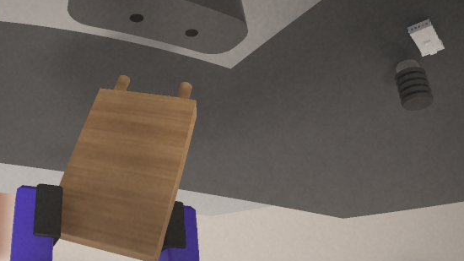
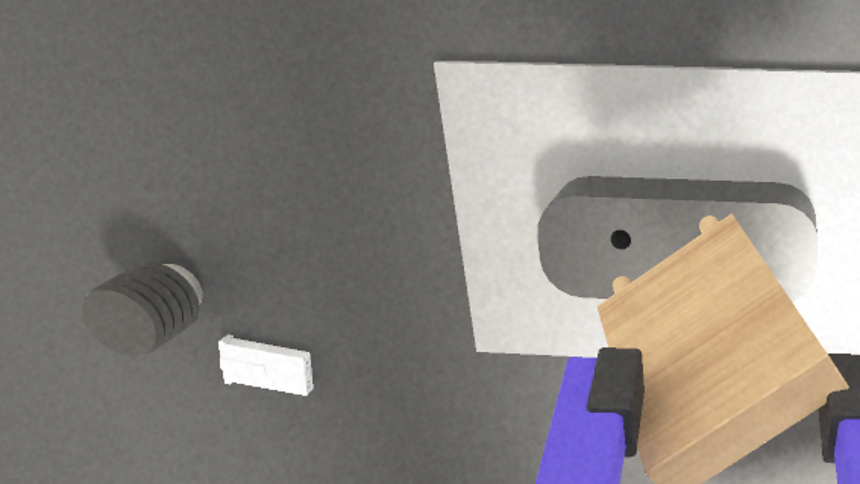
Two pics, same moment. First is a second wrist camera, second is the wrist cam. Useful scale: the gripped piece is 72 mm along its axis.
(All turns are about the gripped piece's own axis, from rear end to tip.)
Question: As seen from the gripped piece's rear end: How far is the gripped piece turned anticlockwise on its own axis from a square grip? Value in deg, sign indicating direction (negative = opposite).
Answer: +32
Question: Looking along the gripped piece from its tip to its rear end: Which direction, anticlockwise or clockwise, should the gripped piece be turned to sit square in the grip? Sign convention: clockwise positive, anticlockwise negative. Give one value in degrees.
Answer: -32
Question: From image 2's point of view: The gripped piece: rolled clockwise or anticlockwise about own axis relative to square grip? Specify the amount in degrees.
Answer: 32° anticlockwise
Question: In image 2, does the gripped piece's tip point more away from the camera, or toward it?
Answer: away
